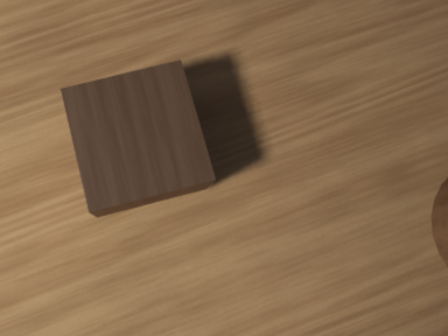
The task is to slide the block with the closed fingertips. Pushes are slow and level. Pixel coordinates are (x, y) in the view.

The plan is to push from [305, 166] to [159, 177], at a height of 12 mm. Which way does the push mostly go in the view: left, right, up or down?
left

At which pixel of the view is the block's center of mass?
[137, 141]

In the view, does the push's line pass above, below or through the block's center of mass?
Below it

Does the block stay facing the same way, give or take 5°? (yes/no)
no
